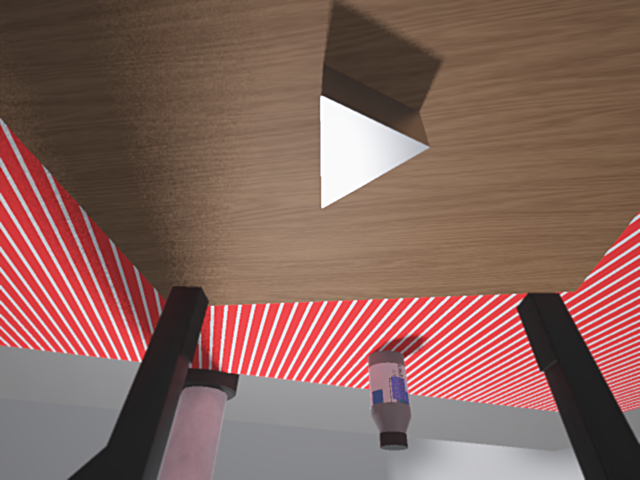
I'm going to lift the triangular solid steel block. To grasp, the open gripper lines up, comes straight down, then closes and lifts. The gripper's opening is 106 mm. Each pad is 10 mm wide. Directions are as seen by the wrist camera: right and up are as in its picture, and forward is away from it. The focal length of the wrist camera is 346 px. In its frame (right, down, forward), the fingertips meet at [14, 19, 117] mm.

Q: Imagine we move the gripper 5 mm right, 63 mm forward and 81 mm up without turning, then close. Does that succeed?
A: Yes

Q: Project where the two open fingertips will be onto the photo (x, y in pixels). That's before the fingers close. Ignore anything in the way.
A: [255, 119] and [460, 120]

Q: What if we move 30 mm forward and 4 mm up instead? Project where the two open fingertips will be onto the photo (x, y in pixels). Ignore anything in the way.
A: [228, 274] and [479, 278]

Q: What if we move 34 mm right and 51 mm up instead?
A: [305, 144] and [624, 145]

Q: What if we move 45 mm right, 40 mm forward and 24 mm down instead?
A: [332, 334] and [570, 339]

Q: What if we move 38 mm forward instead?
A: [233, 281] and [471, 285]

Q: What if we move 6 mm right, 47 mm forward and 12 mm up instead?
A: [250, 254] and [475, 257]

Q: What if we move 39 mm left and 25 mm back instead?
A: [30, 308] and [425, 316]

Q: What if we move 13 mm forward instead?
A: [217, 288] and [500, 293]
